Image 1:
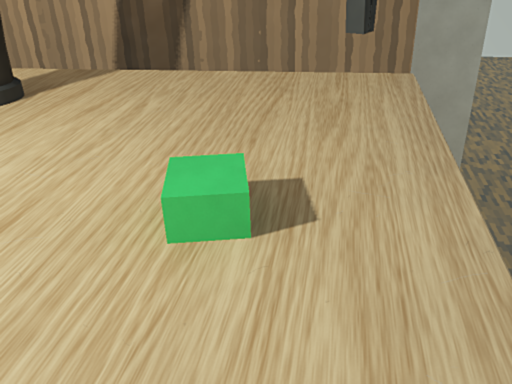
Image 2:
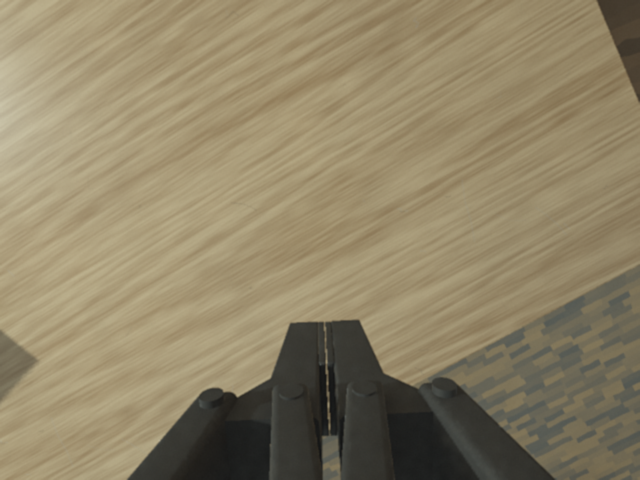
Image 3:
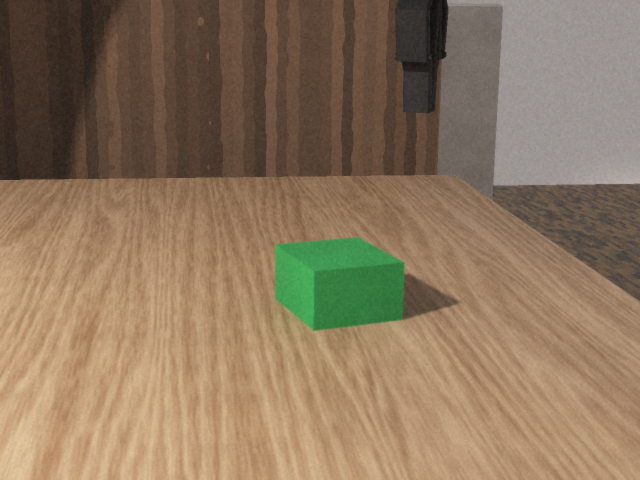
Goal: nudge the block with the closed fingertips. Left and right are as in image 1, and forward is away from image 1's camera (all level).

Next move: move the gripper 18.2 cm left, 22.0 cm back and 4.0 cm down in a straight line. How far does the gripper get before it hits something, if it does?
All the way
